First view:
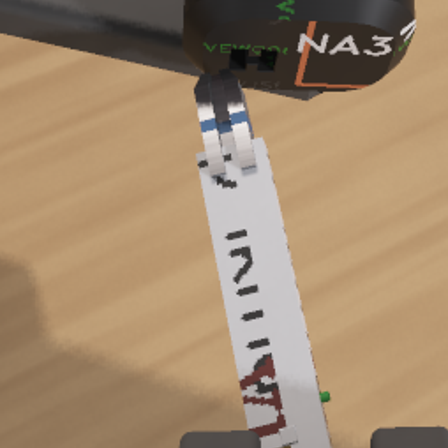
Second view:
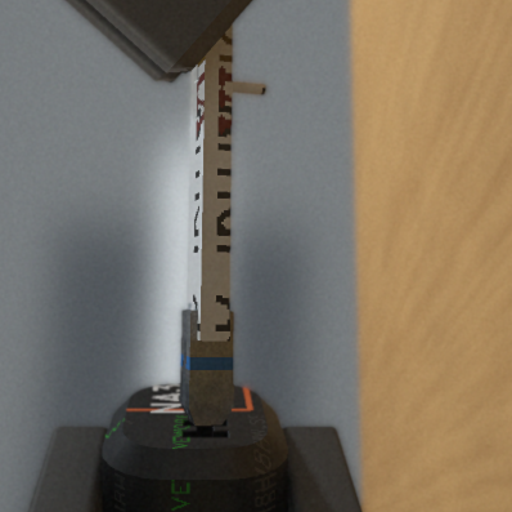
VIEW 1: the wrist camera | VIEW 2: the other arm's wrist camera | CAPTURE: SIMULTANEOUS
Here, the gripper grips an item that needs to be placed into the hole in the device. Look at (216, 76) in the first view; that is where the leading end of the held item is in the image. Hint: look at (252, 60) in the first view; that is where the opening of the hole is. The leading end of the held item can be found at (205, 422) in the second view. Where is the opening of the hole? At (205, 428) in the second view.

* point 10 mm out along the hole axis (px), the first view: (252, 145)
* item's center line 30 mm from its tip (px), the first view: (274, 356)
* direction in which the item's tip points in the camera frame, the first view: [-0.22, -0.88, 0.42]
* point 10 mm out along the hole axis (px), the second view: (205, 338)
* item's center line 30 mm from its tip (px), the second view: (209, 141)
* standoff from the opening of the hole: 2.1 mm
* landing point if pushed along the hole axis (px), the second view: (205, 442)
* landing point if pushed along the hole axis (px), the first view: (216, 59)

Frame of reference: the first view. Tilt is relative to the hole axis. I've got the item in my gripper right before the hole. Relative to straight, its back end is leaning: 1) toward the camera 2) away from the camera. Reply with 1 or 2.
2

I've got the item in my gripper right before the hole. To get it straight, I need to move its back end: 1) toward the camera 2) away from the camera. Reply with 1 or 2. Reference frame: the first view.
1

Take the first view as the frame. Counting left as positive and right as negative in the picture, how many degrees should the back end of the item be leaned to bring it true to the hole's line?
12°

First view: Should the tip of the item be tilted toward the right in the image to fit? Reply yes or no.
yes

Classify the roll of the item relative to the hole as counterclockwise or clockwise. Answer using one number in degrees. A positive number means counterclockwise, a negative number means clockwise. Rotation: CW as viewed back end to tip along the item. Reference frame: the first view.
13

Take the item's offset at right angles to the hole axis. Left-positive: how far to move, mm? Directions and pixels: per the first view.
-3.9 mm

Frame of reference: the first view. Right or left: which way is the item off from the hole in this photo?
It's off to the left.

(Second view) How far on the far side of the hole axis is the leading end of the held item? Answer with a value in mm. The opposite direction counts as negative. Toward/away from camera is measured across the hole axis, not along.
-3.9

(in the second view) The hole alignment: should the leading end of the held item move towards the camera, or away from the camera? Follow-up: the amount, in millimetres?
away, 3.9 mm
